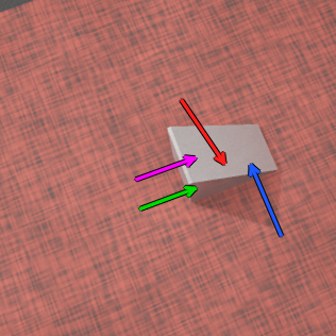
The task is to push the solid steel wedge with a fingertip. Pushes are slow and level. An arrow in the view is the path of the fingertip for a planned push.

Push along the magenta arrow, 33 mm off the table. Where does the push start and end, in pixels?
From (136, 179) to (194, 158)

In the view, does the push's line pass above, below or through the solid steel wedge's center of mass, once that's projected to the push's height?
Through it

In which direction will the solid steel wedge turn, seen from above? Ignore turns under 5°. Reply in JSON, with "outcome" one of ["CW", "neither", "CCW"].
{"outcome": "neither"}
